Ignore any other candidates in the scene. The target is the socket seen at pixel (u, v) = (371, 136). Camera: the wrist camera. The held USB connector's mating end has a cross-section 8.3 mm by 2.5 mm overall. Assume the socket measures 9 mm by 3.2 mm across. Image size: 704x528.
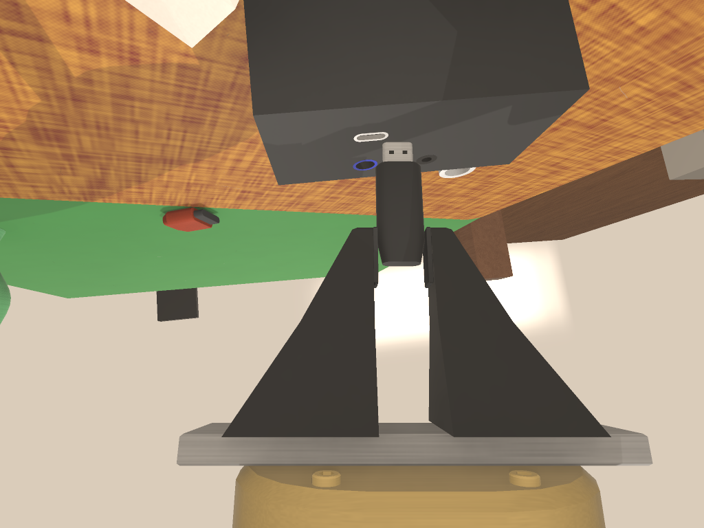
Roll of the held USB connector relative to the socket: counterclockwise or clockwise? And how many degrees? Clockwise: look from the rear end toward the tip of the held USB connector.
Counterclockwise, 3 degrees

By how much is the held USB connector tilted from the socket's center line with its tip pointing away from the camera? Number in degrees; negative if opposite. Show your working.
If it were straight, the held USB connector would be seen about 65° from end-on
It's seen about 58° from end-on
Its rear end leans 65 - 58 = 7° toward the camera, so its tip points away from the camera
Answer: 7

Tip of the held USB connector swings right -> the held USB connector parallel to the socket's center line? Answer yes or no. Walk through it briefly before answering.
Tip at [397, 144]
30 mm back along its center line: [400, 246]
If it were straight, that would be at [412, 248]
The difference has a component of 11.6 px left
At about 3.86 px/mm, that's 11.6 / 3.86 = 3.0 mm
Its rear end leans asin(3.0 / 30) = 6° that way, so its tip points right
Answer: No

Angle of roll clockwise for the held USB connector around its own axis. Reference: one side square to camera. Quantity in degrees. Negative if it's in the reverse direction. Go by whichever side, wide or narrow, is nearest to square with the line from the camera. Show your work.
Across its tip, its midline runs from [382, 144] to [411, 144]
Square to the camera, that would run from [382, 145] to [412, 142]
So it's rolled about 8° clockwise
Answer: 8

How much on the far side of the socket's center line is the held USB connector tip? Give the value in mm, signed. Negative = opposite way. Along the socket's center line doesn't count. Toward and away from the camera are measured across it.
-9.8

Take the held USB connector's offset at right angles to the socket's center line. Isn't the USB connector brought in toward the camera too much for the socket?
Yes

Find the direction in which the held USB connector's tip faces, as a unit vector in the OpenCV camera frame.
[0.00, -0.96, 0.27]

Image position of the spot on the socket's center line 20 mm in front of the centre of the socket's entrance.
[379, 198]

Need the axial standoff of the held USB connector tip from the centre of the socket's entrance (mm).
8.5 mm

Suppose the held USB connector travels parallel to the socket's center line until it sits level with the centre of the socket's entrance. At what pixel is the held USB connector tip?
[393, 116]

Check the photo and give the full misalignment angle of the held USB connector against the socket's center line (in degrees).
9 degrees
